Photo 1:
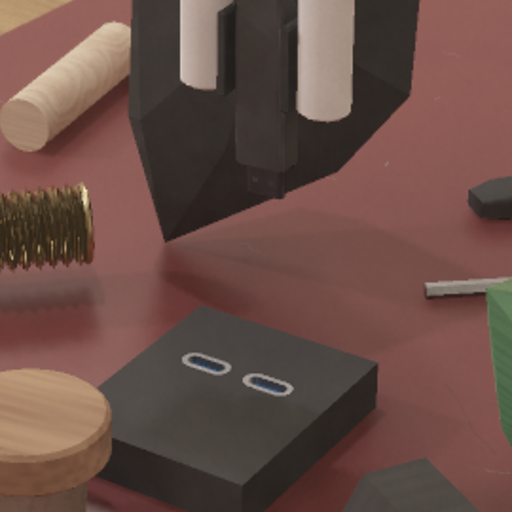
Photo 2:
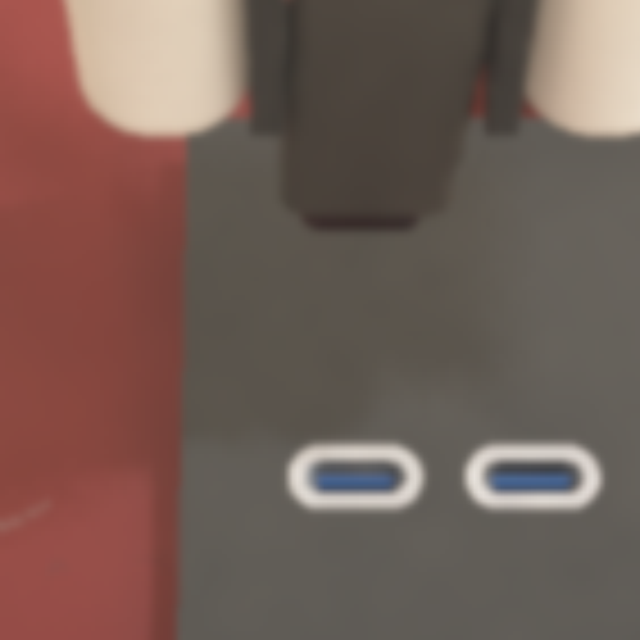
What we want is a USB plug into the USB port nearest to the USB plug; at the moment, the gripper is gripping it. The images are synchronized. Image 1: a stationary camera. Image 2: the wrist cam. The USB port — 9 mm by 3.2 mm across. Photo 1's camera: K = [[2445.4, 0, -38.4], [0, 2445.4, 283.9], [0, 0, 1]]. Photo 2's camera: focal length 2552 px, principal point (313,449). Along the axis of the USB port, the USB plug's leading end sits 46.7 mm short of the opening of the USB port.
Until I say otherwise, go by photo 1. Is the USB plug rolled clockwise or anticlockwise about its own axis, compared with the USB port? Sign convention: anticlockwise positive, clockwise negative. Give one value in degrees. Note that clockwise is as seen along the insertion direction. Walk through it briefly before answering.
Across its tip, its midline runs from (249,189) to (284,198)
Matched to the USB port, that would run from (249,189) to (284,198)
So it's rolled about 0°
=> 0
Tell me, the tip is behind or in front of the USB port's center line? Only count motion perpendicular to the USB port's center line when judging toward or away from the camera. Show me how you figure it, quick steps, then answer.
Photo 1: tip at (266,194), USB port at (267,384)
Photo 2: tip at (359,216), USB port at (355,477)
Let g be the gap along the axis, d the offset away from photo 1's camera, and s the offset to the right in photo 1
s ≈ -0.9 mm
In photo 1 it looks 38.1 mm out along the axis: 0.84 g + 0.54 d = 38.1
In photo 2 it looks 18.0 mm out along the axis: 0.34 g - 0.79 d - 0.52 s = 18.0
Solving: g = 46.7 mm, d = -2.1 mm
=> in front
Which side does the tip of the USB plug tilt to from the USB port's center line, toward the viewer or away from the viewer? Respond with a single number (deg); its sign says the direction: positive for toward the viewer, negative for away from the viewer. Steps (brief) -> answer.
If it were straight, the USB plug would be seen about 62° from end-on
It's seen about 65° from end-on
Its top leans 65 - 62 = 3° away from the viewer, so its tip points toward the viewer
=> +3
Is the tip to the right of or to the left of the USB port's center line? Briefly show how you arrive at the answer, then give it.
Tip at (266,194), USB port at (267,384)
Gap along the axis ≈ 46.7 mm
Pushed straight in, it lands at (263,390)
Its miss has a component of 4.5 px to the left
Scale that way ≈ 4.79 px/mm
Offset = 4.5 / 4.79 = 0.9 mm
=> left
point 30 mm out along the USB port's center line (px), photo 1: (270,260)
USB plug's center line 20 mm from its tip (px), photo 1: (266,102)
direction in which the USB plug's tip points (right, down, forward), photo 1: [0.06, 0.89, 0.46]
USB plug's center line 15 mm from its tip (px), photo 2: (372,120)
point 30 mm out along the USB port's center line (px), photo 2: (361,342)
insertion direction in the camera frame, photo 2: [0.00, 0.35, 0.94]
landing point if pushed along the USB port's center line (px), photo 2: (350,449)
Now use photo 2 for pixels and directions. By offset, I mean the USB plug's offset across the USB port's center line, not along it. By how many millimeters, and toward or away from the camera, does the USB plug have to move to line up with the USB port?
2.5 mm toward the camera.
